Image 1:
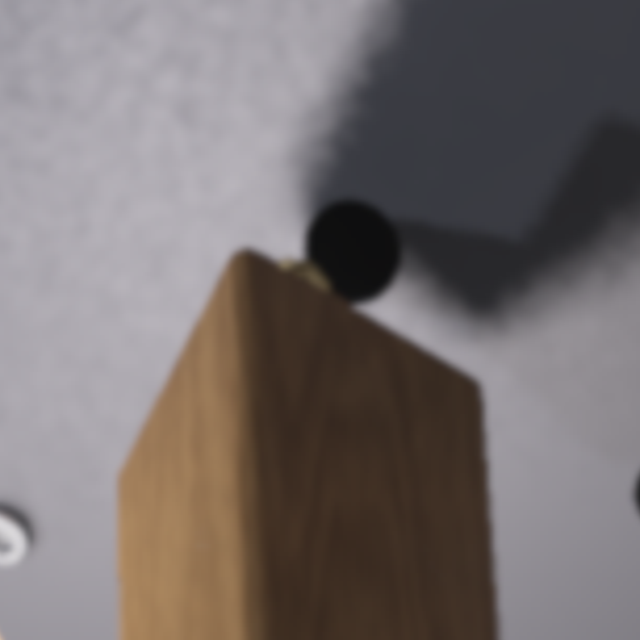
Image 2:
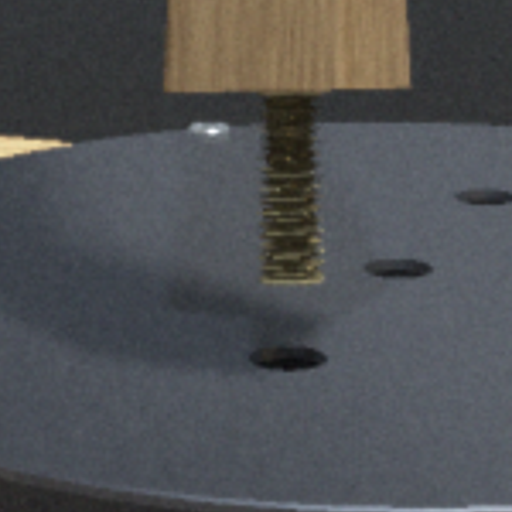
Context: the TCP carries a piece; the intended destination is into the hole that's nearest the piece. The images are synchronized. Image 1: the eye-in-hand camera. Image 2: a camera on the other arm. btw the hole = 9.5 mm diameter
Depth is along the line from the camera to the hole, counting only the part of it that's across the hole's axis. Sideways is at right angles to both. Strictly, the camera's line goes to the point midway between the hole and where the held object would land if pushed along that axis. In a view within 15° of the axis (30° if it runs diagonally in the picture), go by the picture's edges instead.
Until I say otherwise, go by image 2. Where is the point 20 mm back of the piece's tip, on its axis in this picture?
(289, 111)
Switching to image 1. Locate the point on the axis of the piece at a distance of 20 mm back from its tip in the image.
(295, 423)
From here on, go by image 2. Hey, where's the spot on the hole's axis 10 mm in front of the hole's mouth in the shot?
(288, 279)
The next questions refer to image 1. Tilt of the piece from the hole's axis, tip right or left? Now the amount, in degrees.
12° left
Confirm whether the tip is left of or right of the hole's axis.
left
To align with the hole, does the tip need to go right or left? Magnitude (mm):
3.7 mm right
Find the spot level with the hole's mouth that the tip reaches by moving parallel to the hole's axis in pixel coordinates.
(311, 247)
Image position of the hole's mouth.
(351, 253)
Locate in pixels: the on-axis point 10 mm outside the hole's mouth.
(333, 304)
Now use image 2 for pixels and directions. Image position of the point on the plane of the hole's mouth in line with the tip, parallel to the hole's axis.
(290, 368)
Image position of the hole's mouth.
(288, 358)
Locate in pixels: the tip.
(290, 282)
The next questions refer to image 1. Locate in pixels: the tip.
(290, 301)
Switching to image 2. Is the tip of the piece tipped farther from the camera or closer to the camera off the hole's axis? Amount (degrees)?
12° closer
